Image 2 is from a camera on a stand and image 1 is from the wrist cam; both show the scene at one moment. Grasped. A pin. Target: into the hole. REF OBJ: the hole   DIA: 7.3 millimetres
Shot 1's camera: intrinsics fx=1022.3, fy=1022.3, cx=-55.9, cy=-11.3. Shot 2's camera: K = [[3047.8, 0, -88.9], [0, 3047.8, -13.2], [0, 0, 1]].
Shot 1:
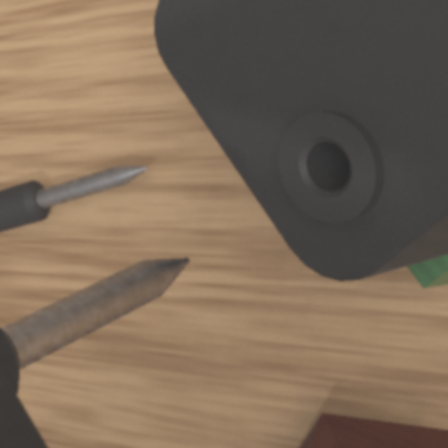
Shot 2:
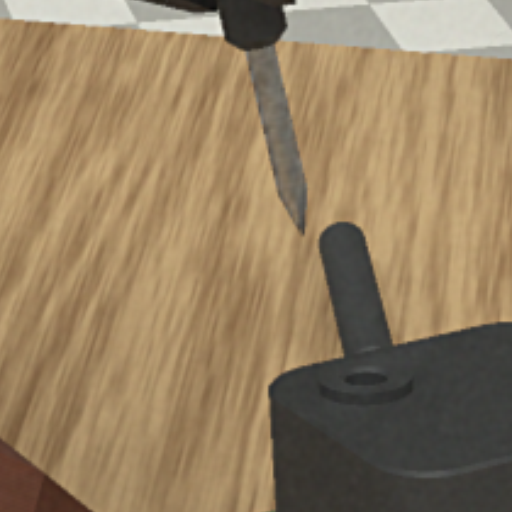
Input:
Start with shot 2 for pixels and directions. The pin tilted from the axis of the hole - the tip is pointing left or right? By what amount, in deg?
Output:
Right, 9°
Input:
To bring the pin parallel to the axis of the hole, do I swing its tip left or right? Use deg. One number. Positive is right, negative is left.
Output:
-9
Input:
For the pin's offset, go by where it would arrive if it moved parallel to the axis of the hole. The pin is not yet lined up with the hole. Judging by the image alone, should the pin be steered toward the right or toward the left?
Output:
Toward the right
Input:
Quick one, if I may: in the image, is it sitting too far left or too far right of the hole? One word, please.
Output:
left
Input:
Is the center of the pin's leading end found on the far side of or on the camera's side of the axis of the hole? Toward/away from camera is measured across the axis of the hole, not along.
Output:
Far side
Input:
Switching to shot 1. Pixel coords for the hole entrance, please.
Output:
(325, 167)
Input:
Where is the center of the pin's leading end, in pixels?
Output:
(187, 260)
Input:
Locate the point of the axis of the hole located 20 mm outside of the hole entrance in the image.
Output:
(236, 182)
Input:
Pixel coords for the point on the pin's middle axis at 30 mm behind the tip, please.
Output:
(29, 339)
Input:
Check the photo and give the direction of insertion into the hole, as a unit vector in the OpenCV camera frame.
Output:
[0.81, 0.00, 0.58]
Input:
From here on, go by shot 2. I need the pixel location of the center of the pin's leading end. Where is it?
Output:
(302, 234)
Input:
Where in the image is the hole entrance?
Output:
(365, 375)
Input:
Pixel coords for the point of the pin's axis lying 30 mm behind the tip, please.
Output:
(264, 70)
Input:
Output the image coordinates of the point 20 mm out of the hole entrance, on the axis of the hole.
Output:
(359, 265)
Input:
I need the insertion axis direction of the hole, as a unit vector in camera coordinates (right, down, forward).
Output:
[0.08, 0.97, 0.24]
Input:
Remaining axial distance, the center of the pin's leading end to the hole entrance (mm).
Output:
22.8 mm
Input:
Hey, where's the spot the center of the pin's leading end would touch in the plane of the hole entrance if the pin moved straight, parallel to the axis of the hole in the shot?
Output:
(309, 358)
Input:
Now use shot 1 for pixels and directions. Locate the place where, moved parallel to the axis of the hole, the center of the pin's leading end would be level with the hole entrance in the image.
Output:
(289, 236)
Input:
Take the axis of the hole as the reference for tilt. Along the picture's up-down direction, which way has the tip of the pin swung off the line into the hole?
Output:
Upward
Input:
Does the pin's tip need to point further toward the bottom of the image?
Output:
Yes
